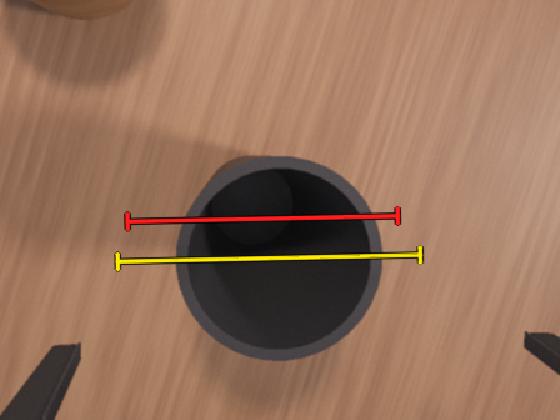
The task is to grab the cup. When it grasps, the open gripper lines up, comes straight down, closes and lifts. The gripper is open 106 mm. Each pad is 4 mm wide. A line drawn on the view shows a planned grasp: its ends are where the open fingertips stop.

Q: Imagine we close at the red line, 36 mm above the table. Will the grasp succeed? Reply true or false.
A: true
